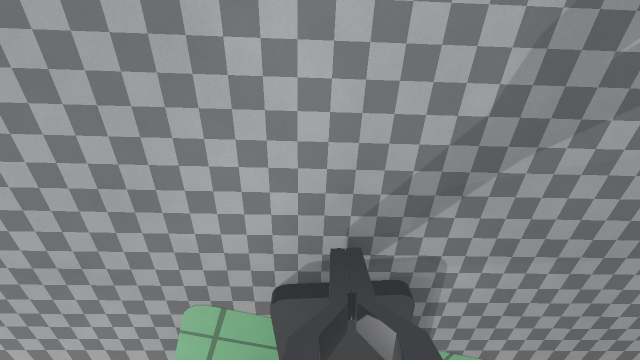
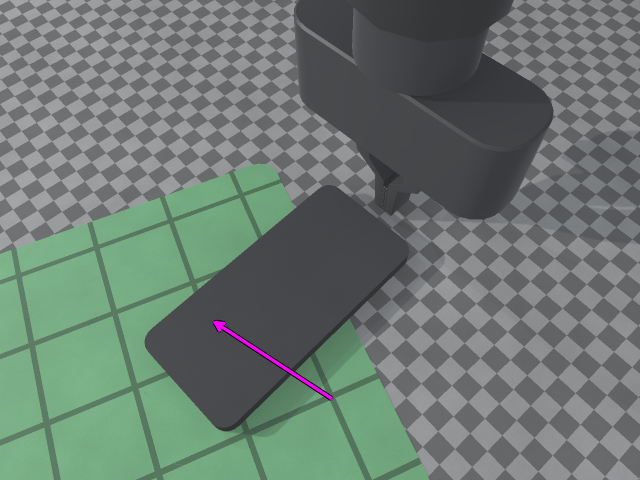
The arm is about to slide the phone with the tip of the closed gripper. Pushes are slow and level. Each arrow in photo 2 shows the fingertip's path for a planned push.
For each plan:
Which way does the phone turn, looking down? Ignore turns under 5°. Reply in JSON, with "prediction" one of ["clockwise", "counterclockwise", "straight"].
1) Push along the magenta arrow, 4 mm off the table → {"prediction": "clockwise"}
